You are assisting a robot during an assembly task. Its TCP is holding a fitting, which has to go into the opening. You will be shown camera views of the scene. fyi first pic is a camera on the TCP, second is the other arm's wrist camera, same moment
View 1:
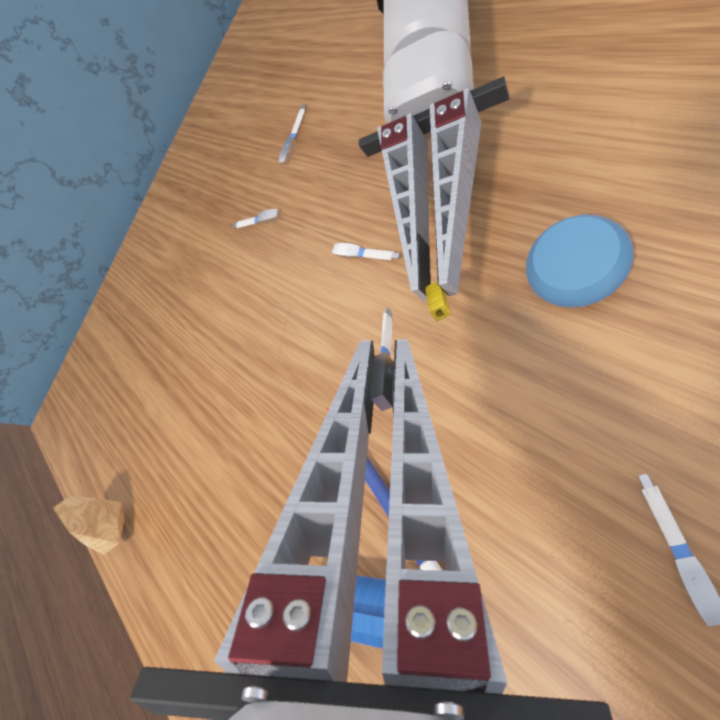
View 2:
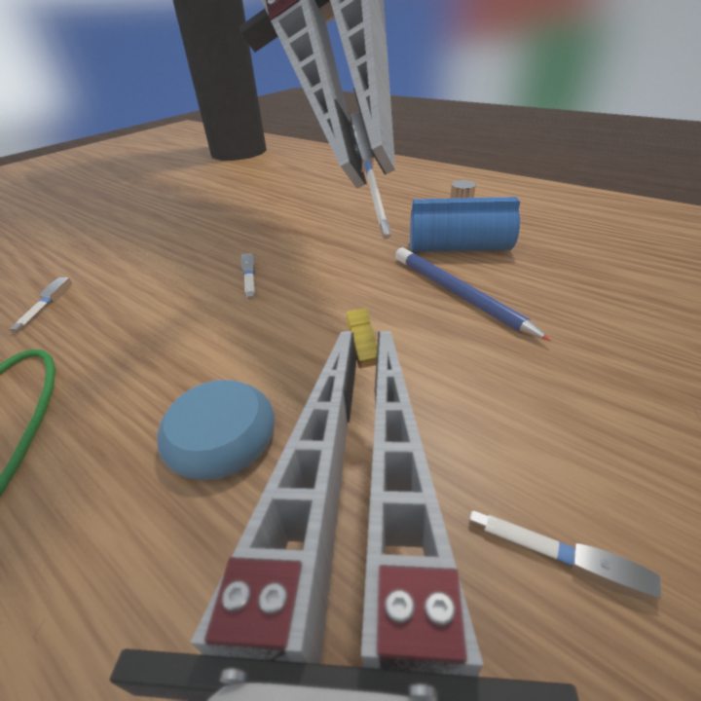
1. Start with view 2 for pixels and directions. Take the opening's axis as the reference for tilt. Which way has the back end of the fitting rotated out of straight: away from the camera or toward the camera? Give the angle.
Toward the camera, 3°
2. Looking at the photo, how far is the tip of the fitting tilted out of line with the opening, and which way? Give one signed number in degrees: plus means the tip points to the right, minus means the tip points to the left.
-2°
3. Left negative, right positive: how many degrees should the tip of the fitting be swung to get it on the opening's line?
2°
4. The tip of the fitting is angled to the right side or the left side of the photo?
It is angled to the left side.
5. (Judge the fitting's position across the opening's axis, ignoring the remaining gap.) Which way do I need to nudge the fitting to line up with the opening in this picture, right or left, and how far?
Left, 21.1 mm
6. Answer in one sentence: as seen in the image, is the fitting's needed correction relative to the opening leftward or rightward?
Its needed correction is leftward.
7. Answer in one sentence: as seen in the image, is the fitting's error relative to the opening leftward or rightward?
Its error is rightward.
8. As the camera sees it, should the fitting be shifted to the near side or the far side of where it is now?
the far side
